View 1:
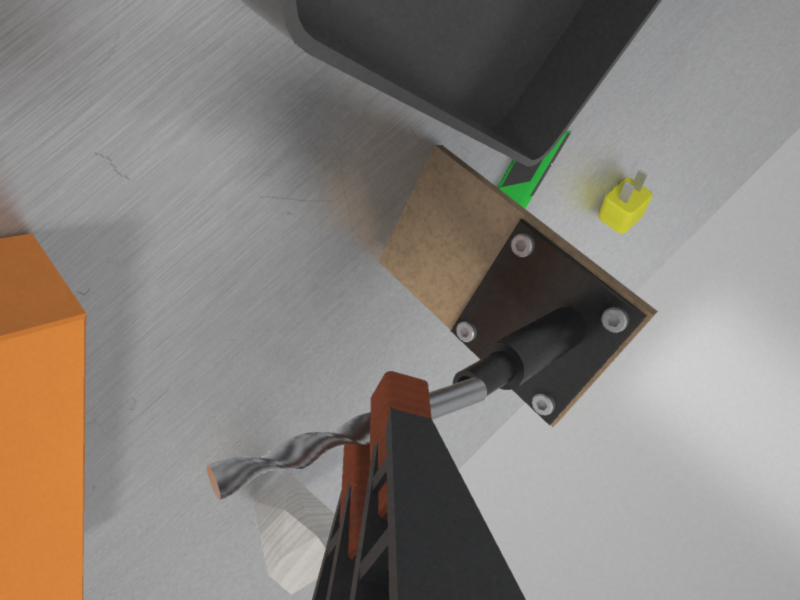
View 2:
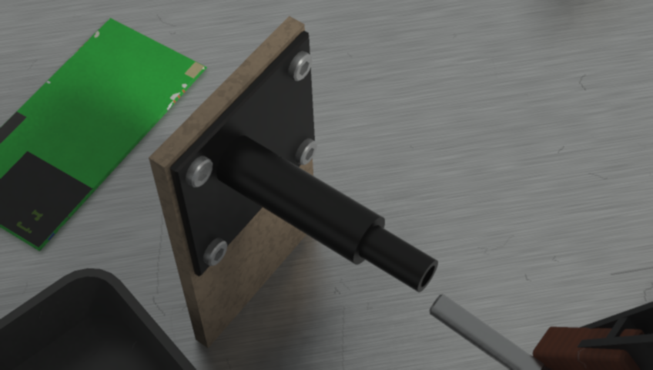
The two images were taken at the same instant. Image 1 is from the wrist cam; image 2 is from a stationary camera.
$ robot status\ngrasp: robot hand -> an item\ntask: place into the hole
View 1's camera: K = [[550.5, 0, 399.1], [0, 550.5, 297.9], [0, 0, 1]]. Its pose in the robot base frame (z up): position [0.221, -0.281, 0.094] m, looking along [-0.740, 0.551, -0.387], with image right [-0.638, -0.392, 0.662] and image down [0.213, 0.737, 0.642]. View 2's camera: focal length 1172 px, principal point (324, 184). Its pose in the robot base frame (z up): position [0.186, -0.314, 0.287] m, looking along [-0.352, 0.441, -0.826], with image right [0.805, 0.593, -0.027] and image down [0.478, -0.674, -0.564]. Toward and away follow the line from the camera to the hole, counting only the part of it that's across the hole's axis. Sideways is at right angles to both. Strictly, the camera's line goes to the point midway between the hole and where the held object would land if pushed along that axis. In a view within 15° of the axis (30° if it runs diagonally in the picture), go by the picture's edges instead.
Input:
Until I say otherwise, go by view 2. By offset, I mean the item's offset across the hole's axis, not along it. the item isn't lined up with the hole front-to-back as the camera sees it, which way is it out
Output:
forward, toward the camera

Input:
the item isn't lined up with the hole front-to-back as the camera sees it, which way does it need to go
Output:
back, away from the camera

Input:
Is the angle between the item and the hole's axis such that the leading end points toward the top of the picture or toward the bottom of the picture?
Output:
up

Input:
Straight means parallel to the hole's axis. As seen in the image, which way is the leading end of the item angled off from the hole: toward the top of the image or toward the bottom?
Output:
top

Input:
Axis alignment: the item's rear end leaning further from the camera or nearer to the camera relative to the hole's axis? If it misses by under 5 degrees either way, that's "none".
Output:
further

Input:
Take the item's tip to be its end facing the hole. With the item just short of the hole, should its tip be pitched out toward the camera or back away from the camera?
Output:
Back away from the camera

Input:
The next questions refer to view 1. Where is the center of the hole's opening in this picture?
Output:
(467, 387)

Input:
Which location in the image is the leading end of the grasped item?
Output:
(478, 389)

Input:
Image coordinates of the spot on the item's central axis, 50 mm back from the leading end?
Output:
(257, 466)

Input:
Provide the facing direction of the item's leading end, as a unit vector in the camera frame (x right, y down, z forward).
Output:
[0.73, -0.11, 0.67]

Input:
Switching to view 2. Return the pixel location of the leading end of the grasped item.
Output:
(434, 302)

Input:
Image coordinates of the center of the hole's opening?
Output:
(427, 276)

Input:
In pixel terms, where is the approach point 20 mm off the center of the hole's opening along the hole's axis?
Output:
(509, 325)

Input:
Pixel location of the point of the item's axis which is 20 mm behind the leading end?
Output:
(516, 359)

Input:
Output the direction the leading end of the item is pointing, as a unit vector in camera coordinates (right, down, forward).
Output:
[-0.80, -0.56, 0.22]

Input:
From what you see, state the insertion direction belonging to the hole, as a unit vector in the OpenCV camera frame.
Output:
[-0.80, -0.48, 0.35]

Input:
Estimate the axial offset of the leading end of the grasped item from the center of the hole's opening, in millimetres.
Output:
5.5 mm

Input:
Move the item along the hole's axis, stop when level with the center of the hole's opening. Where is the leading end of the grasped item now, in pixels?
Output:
(412, 288)

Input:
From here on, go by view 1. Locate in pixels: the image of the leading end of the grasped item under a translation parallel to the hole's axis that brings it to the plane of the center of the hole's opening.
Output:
(492, 380)
